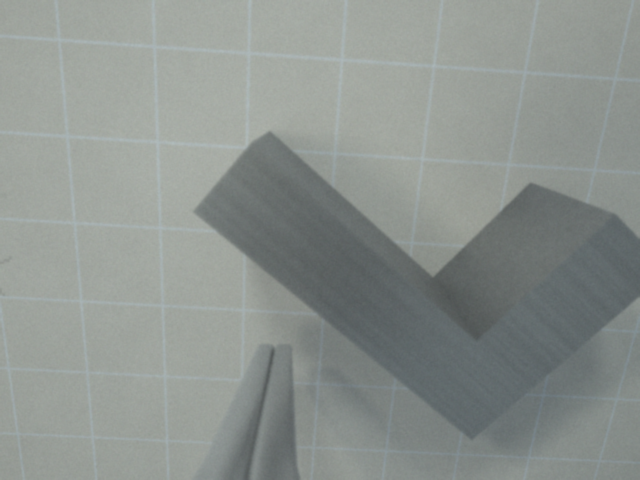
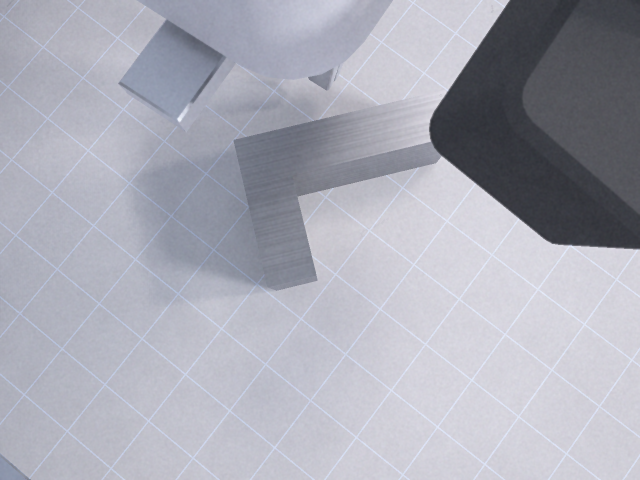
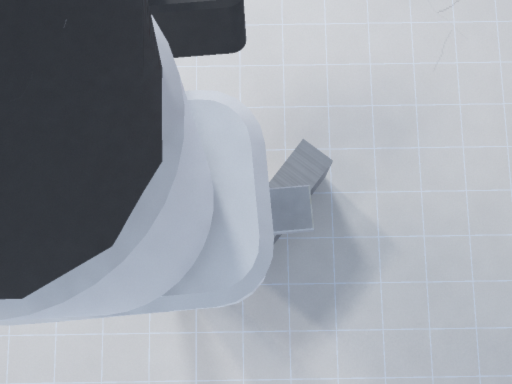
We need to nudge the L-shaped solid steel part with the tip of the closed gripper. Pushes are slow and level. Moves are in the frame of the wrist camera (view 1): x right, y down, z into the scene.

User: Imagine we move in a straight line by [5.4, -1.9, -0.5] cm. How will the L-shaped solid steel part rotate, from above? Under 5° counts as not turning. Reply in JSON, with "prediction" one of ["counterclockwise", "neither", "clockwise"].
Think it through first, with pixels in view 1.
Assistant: The push goes from [275, 357] to [512, 278].
In view 1, it goes mostly right.
The center of mass is at [416, 274]. Projected to the push's height, it's at [414, 269].
The push's line passes below the center of mass.
Pushing right, below the center of mass, turns it counterclockwise.
Answer: {"prediction": "counterclockwise"}
